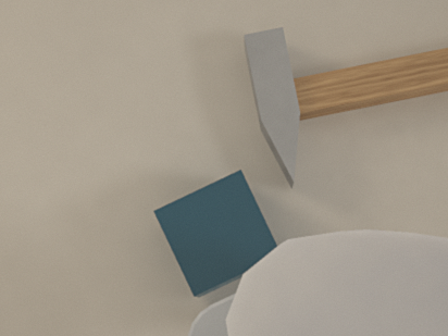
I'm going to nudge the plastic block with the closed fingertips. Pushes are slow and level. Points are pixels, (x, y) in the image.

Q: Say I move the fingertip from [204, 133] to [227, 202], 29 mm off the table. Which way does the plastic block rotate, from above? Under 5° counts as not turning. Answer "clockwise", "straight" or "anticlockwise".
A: clockwise
